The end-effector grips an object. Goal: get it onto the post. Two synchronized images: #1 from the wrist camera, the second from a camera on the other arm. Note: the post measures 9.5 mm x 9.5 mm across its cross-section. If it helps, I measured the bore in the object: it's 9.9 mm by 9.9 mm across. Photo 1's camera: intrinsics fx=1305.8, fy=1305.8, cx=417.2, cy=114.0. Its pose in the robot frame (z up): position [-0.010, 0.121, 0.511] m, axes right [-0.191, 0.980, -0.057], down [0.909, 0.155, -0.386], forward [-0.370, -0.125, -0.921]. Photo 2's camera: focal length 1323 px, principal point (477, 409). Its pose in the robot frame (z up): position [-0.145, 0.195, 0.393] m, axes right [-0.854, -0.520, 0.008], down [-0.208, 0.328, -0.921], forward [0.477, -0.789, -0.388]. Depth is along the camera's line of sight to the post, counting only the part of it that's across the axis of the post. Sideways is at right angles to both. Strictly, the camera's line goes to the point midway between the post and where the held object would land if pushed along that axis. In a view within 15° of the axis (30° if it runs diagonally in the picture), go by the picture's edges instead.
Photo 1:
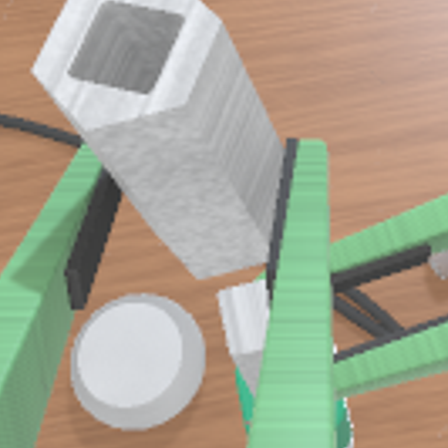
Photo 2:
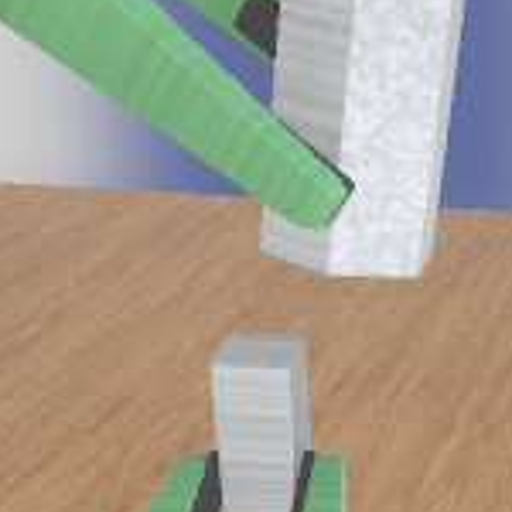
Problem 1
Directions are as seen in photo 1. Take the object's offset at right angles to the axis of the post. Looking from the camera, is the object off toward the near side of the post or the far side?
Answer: Far side
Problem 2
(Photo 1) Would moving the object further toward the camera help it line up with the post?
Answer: Yes
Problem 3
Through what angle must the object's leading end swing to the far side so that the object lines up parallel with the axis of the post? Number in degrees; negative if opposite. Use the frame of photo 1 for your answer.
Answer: 7.9
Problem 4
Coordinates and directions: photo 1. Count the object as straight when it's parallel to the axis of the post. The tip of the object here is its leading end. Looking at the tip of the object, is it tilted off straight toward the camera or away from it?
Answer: Toward
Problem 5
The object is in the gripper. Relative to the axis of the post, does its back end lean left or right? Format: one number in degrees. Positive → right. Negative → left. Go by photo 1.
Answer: -4.9
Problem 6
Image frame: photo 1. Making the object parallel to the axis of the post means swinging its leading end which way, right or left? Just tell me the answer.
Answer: Left
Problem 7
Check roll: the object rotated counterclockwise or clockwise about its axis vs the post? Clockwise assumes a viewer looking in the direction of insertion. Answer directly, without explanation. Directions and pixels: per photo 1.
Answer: Clockwise
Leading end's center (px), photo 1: (227, 209)
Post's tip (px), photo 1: (257, 315)
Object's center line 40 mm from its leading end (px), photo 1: (128, 48)
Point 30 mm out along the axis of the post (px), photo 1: (228, 246)
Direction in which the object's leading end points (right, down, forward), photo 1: [0.13, 0.48, 0.87]
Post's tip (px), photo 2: (258, 350)
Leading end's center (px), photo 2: (347, 254)
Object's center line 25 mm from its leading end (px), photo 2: (371, 29)
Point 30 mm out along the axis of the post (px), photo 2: (240, 97)
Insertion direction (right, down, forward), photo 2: [-0.01, 0.90, 0.44]
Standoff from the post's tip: 12.3 mm
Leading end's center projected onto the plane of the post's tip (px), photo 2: (351, 354)
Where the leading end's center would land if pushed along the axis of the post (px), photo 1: (239, 239)
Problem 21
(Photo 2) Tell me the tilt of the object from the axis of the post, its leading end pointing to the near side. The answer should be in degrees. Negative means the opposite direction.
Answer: 4.4
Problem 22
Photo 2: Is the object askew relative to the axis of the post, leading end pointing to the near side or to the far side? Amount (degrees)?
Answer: Near side, 4.4 deg
